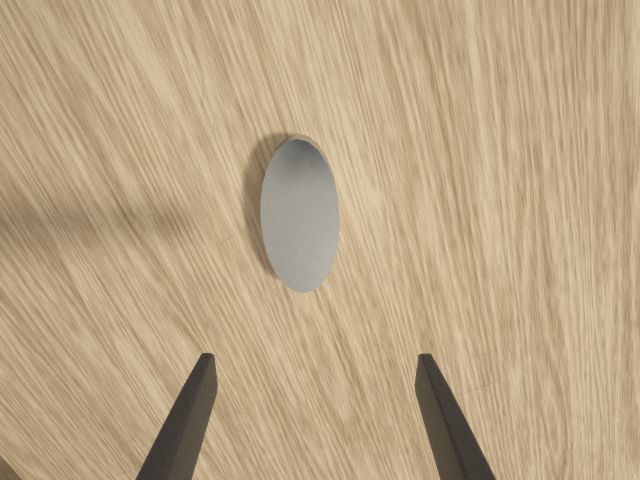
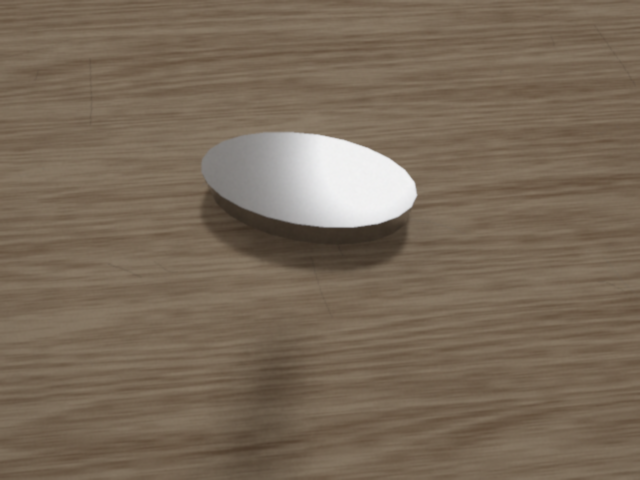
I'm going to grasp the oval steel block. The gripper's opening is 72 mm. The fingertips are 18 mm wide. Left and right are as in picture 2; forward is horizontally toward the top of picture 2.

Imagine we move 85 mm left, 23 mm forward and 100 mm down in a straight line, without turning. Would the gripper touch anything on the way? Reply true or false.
false
